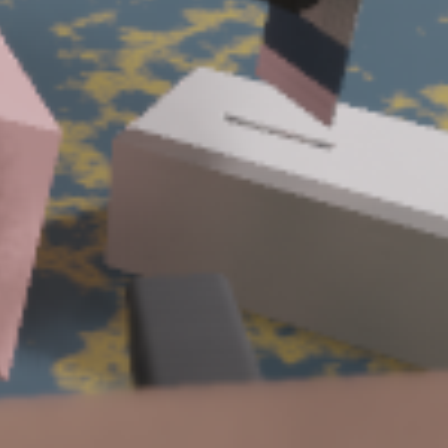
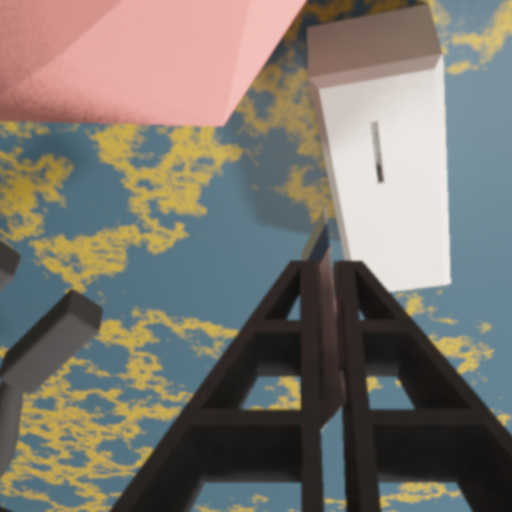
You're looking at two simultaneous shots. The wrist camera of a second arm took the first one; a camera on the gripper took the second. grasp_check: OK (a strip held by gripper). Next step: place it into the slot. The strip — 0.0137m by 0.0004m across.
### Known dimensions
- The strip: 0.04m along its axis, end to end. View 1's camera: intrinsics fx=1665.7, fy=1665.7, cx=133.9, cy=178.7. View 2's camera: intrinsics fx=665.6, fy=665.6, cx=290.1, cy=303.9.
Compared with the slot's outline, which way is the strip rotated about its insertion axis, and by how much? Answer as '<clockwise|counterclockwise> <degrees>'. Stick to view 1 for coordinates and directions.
clockwise 28.9
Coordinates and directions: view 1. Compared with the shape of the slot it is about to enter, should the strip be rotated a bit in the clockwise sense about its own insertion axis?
No
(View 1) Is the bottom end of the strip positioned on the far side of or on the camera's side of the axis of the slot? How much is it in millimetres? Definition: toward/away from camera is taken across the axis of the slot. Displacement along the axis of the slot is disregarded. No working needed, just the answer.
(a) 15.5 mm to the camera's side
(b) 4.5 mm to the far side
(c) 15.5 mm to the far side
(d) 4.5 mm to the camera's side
a
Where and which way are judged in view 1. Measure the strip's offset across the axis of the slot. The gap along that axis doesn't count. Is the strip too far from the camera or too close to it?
Too close to the camera, by 15.5 mm.
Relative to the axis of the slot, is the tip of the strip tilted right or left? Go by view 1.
Left
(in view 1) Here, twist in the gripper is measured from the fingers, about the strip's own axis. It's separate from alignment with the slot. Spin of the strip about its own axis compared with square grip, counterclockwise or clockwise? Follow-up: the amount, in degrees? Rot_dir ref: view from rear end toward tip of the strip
17.5 degrees clockwise
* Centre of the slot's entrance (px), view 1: (276, 131)
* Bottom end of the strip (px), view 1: (292, 100)
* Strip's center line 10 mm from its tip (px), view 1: (310, 21)
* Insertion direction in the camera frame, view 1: [-0.05, 0.87, 0.49]
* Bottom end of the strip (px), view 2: (312, 231)
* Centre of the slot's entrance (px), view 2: (376, 153)
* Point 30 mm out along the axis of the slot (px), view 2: (390, 264)
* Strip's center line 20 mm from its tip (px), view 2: (320, 316)
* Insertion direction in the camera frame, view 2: [0.01, -0.76, 0.65]
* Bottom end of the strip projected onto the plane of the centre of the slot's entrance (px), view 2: (312, 190)
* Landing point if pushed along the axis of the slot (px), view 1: (282, 193)
